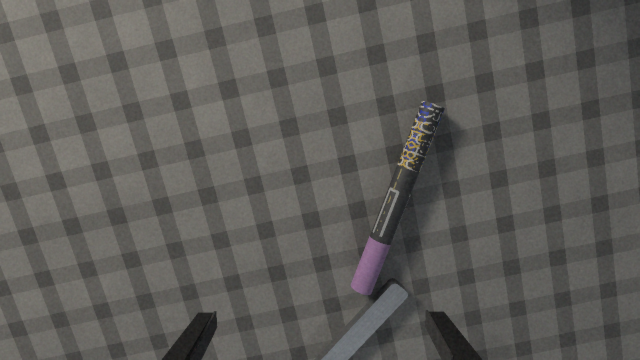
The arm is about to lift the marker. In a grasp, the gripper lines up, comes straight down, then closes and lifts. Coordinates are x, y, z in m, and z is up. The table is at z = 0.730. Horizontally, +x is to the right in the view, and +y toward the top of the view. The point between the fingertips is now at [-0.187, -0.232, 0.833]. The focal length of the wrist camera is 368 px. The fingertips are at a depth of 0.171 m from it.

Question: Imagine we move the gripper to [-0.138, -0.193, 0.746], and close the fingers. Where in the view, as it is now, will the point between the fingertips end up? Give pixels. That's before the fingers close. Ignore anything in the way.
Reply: [393, 196]

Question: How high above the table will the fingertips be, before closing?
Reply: 0.016 m

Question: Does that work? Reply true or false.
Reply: false
